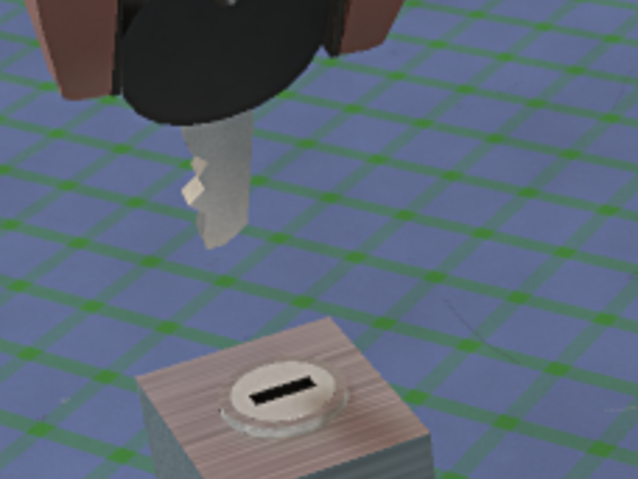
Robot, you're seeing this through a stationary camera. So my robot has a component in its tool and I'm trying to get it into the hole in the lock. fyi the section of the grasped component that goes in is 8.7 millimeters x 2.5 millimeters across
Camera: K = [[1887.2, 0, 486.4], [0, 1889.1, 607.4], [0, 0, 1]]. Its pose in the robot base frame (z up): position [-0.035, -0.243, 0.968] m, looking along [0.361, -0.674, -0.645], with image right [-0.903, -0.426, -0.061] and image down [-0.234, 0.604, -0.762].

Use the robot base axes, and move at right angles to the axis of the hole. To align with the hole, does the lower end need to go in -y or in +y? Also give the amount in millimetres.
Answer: +y, 0.2 mm

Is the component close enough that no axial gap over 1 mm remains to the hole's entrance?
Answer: no

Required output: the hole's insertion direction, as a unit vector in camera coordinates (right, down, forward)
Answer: [0.06, 0.76, 0.64]

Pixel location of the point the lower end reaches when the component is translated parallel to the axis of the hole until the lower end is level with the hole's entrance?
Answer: (237, 379)

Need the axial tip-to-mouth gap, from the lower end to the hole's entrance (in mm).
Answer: 22.3 mm

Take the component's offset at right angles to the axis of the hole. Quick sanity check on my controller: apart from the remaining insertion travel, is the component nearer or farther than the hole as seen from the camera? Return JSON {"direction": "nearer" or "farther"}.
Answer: {"direction": "farther"}

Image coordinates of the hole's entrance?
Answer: (282, 390)

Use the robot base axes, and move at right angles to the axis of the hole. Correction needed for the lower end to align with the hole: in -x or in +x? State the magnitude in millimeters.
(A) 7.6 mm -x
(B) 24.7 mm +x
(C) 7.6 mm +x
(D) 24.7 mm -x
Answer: A

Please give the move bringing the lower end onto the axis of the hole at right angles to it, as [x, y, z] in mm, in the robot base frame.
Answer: [-7.6, 0.2, 0.0]

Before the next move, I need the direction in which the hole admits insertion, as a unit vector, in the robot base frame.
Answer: [0.00, 0.00, -1.00]

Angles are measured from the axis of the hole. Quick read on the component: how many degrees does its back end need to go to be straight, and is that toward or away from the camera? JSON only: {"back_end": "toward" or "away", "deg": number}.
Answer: {"back_end": "away", "deg": 24.7}

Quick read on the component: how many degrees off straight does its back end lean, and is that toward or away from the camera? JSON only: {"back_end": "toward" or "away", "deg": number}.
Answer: {"back_end": "toward", "deg": 24.7}
